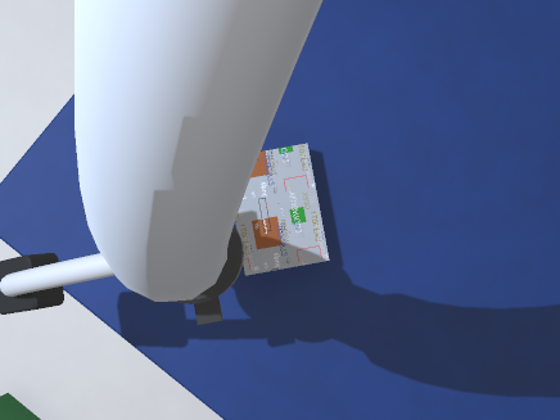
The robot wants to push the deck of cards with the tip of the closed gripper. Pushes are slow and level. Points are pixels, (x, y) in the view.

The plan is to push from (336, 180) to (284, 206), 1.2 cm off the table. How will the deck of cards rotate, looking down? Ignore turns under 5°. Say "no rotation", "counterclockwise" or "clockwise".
no rotation
